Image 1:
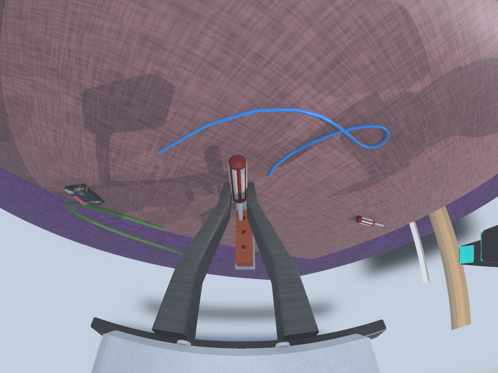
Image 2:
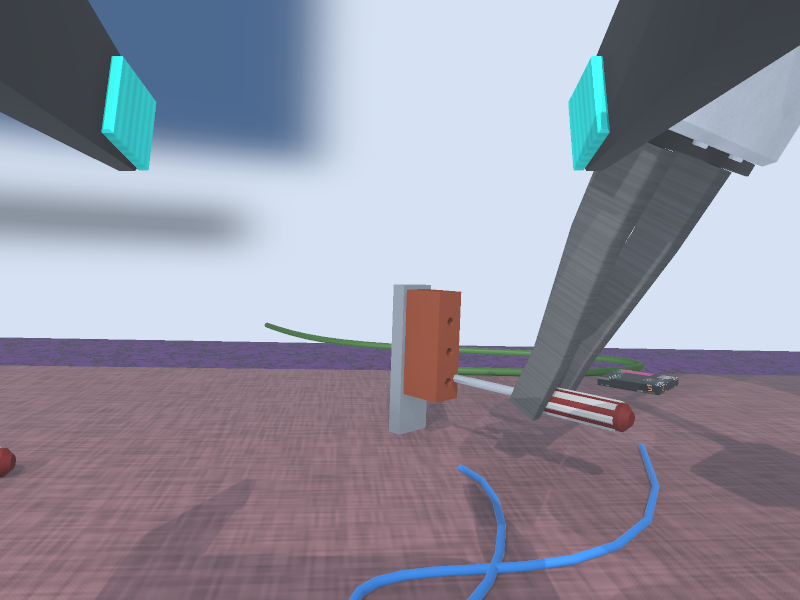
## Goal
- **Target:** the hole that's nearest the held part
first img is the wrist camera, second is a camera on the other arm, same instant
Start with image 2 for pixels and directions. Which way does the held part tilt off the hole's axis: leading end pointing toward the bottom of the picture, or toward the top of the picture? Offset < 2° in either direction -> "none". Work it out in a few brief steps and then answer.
Leading end at x=455, y=378
50 mm back along its center line: x=535, y=397
If it were straight, that would be at x=538, y=396
The difference has a component of 1.2 px toward the bottom of the picture
At about 2.18 px/mm, that's 1.2 / 2.18 = 0.6 mm
Its rear end leans asin(0.6 / 50) = 1° that way, so its leading end points toward the top of the picture
Answer: none
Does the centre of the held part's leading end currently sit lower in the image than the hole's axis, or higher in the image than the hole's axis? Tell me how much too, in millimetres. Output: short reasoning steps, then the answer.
Leading end at x=455, y=378, hole at x=448, y=382
Gap along the axis ≈ 2.7 mm
Pushed straight in, it lands at x=451, y=377
Its miss has a component of 5.8 px toward the top of the picture
Scale that way ≈ 1.91 px/mm
Offset = 5.8 / 1.91 = 3.0 mm
Answer: 3.0 mm higher
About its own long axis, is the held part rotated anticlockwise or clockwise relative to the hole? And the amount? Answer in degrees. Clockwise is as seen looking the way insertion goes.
Unclear from this view: somewhere between 29° clockwise and 17° anticlockwise. A closer look or another angle would help.
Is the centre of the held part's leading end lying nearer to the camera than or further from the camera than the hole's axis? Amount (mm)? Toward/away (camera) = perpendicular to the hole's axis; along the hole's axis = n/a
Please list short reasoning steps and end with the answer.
Image 2: leading end at x=455, y=378, hole at x=448, y=382
Image 1: leading end at x=240, y=218, hole at x=243, y=217
Let g be the gap along the axis, d the offset away from image 2's camera, and s the offset downward in image 2
s ≈ -3.0 mm
In image 2 it looks 3.2 mm out along the axis: 0.78 g + 0.63 d = 3.2
In image 1 it looks -2.8 mm across the axis (right is positive): -0.93 d + 0.38 s = -2.8
Solving: g = 2.7 mm, d = 1.8 mm
Answer: 1.8 mm further
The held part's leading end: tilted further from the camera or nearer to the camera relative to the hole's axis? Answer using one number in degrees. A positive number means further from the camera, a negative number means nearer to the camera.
2
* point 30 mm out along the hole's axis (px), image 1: x=241, y=204
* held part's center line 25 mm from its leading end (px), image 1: x=240, y=208
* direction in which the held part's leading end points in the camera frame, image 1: [-0.01, 0.55, 0.84]
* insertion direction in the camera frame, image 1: [0.03, 0.54, 0.84]
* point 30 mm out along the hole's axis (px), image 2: x=494, y=393
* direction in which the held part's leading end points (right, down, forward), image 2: [-0.67, -0.07, 0.74]
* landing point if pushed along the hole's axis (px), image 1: x=240, y=219
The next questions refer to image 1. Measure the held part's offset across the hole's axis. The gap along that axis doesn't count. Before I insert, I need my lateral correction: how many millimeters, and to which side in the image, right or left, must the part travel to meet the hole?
2.9 mm, right
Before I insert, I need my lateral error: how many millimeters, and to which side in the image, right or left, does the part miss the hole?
2.9 mm, left
